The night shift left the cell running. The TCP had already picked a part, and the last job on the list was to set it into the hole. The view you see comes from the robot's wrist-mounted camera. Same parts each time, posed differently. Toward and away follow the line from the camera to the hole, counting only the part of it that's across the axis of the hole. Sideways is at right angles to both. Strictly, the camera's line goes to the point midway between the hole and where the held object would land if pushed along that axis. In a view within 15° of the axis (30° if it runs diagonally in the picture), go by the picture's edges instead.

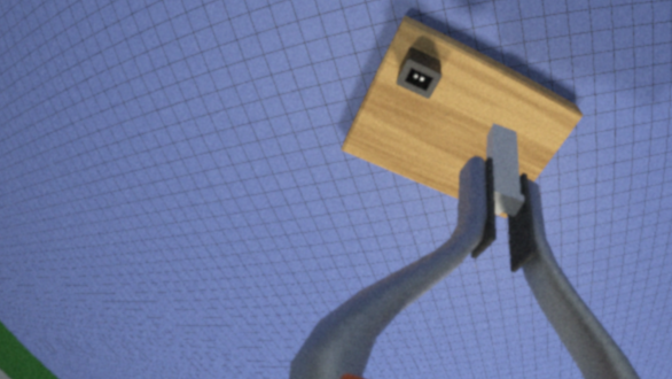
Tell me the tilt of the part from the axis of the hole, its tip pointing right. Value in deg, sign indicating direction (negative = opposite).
7.9
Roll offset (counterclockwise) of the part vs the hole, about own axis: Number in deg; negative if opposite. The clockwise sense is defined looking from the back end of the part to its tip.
8.5
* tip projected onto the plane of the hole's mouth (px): (495, 110)

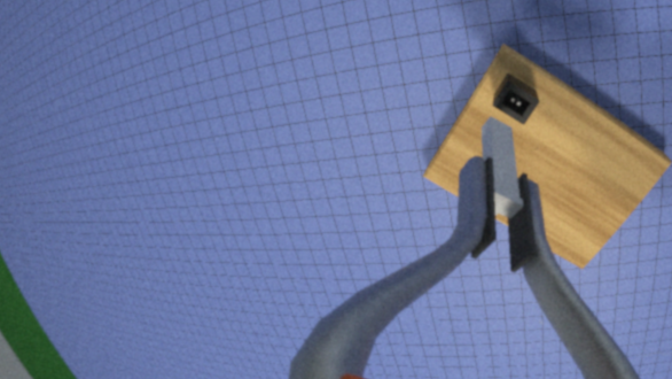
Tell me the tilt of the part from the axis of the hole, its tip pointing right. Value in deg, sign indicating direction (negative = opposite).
-4.9
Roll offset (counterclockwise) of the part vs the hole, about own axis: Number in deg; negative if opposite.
-2.3
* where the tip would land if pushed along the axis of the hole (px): (497, 118)

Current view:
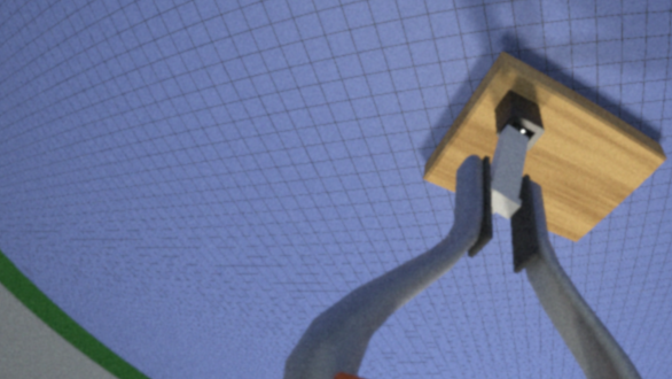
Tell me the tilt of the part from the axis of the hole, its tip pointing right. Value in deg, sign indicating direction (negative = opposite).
9.9
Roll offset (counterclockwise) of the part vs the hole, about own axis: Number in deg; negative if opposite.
0.0
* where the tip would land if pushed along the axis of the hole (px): (513, 134)

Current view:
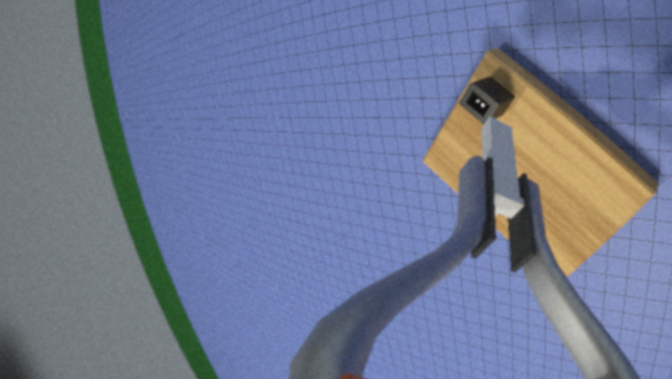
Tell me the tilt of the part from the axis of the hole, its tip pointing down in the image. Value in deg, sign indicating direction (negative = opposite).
-31.4
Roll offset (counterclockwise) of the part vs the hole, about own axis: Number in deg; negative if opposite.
-2.8
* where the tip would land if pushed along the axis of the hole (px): (512, 117)

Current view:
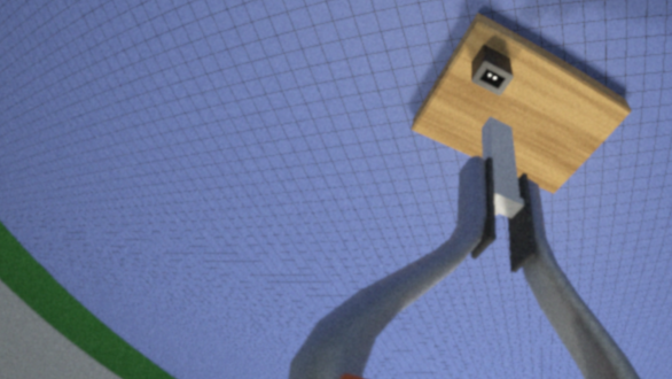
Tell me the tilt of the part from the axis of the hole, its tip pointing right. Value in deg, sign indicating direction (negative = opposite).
0.0
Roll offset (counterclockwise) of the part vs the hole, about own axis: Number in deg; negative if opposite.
0.0
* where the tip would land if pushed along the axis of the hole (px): (492, 78)

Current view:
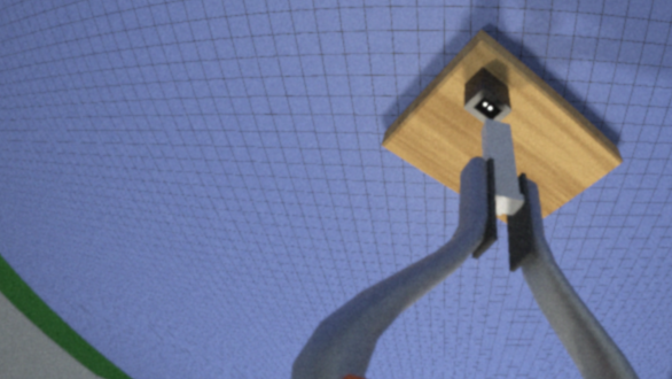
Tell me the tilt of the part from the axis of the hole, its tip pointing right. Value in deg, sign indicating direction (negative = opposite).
-0.6
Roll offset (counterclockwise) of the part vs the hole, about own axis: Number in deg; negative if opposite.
25.9
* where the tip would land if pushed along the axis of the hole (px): (494, 114)

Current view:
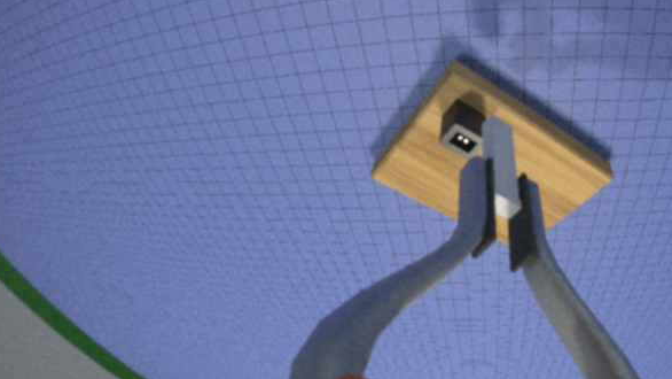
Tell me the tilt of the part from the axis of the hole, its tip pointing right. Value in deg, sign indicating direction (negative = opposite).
0.4
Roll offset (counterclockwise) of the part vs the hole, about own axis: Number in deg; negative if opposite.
-0.4
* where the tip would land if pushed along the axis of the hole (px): (497, 124)

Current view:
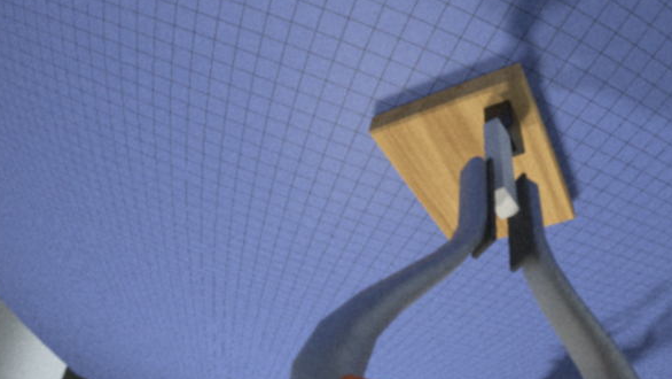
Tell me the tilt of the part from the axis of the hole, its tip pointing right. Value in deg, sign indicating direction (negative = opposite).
0.0
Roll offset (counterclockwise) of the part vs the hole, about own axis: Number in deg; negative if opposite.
7.6
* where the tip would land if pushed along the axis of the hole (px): (496, 128)
